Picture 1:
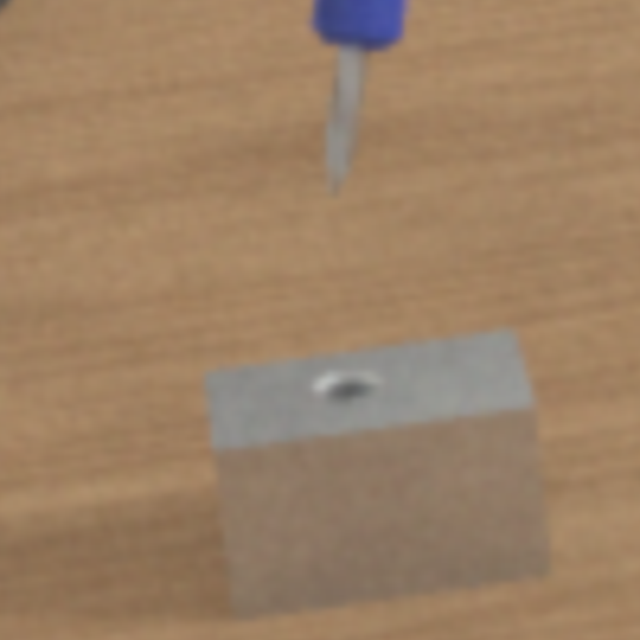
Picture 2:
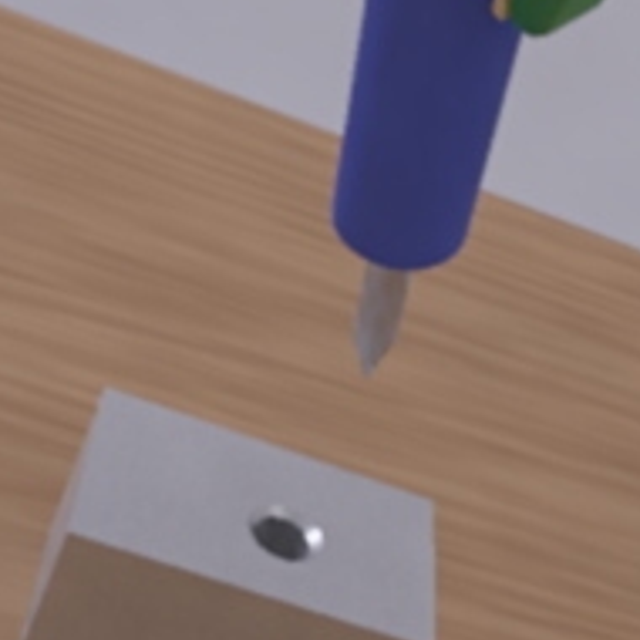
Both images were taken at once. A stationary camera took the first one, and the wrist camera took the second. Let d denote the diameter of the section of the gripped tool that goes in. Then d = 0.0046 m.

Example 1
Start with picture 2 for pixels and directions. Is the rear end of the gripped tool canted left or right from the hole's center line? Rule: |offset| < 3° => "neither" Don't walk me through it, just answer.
left
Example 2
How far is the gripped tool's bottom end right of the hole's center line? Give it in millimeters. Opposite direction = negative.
-0.4
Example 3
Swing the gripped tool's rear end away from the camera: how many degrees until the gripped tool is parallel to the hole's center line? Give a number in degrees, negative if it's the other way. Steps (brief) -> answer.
If it were straight, the gripped tool would be seen about 57° from end-on
It's seen about 39° from end-on
Its rear end leans 57 - 39 = 18° closer to the camera, so its tip points farther from the camera
Answer: +18
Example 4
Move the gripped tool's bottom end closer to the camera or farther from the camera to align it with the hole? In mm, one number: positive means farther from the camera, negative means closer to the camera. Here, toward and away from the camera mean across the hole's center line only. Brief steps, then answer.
Picture 2: tip at (366, 375), hole at (284, 533)
Picture 1: tip at (334, 197), hole at (347, 385)
Let g be the gap along the axis, d the offset away from picture 2's camera, and s the offset to the right in picture 2
s ≈ -0.4 mm
In picture 2 it looks 18.9 mm out along the axis: 0.76 g + 0.65 d = 18.9
In picture 1 it looks 25.7 mm out along the axis: 0.91 g - 0.4 d + 0.09 s = 25.7
Solving: g = 27.1 mm, d = -2.6 mm
Answer: +2.6
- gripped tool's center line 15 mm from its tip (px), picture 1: (348, 90)
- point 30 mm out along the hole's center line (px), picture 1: (325, 186)
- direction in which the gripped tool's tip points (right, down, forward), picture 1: [-0.13, 0.99, -0.05]
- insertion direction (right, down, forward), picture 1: [0.09, 0.97, 0.24]
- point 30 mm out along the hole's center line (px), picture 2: (387, 343)
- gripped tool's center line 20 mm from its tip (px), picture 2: (394, 242)
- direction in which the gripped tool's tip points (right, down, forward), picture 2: [-0.12, 0.51, 0.85]
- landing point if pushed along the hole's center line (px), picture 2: (274, 544)
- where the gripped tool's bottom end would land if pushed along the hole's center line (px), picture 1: (353, 376)
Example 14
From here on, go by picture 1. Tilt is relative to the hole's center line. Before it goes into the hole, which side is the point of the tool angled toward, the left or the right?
It's angled toward the left.
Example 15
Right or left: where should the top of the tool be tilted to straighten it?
left
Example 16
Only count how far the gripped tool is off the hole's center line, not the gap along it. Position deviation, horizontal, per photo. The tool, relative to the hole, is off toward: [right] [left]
Right
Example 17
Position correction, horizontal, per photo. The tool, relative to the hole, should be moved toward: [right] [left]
Left
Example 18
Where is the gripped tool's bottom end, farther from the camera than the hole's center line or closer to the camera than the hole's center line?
farther
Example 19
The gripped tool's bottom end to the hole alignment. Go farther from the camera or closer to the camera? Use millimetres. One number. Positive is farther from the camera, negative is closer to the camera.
-2.6
